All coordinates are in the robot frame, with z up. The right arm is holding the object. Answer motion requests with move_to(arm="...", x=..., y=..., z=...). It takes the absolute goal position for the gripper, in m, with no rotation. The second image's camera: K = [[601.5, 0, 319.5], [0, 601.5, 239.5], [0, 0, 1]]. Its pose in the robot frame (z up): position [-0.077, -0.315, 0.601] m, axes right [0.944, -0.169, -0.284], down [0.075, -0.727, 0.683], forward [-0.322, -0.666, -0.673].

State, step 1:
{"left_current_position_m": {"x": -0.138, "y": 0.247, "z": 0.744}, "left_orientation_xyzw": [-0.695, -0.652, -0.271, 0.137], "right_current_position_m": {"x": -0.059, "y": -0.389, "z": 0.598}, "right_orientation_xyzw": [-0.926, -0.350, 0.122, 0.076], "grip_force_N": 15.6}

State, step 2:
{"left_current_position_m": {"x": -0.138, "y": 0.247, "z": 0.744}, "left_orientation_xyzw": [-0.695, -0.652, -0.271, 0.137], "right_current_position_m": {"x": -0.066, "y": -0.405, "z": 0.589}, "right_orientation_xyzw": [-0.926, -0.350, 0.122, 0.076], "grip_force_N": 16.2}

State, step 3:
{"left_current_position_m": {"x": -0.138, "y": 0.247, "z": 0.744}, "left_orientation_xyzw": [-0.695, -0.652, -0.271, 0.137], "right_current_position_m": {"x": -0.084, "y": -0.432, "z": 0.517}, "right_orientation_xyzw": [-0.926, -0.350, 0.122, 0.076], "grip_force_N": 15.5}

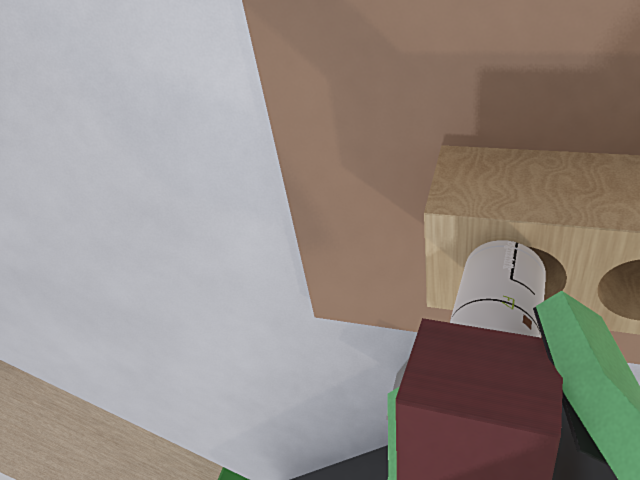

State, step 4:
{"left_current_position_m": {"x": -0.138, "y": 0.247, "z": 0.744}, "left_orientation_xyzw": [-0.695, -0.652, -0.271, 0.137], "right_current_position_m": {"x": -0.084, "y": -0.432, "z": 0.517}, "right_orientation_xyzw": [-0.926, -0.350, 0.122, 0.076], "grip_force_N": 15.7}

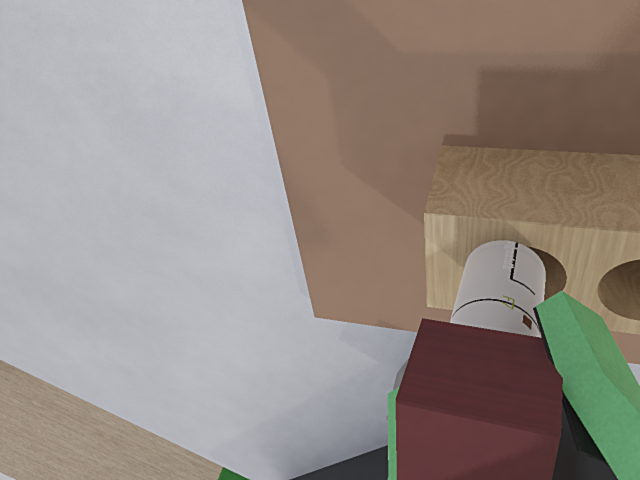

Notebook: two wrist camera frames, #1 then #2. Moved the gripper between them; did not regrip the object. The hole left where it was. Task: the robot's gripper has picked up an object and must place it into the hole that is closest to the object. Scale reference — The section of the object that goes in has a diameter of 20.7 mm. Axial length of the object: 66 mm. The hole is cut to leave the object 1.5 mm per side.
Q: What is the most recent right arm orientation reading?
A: [-0.926, -0.350, 0.122, 0.076]
